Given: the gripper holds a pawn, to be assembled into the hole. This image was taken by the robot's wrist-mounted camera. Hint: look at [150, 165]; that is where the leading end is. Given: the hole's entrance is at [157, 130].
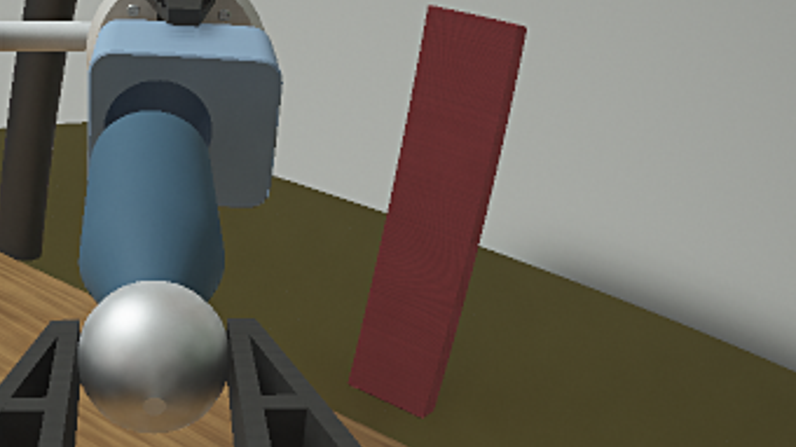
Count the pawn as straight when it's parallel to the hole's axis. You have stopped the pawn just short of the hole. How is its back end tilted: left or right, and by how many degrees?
Right, 2°

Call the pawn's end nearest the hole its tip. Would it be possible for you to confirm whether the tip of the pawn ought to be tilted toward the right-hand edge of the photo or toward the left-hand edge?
It ought to be tilted toward the right-hand edge.

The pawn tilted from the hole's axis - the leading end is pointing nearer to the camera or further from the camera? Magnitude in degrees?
0 deg

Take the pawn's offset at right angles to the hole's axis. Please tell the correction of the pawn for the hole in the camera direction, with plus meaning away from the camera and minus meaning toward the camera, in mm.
+4 mm

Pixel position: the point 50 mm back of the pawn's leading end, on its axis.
[152, 280]

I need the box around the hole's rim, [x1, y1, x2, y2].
[104, 80, 212, 179]

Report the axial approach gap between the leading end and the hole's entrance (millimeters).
30 mm

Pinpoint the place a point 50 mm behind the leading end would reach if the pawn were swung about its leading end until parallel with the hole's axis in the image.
[142, 280]

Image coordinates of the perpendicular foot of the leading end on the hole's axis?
[154, 180]

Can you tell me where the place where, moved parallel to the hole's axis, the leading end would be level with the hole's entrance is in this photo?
[153, 117]
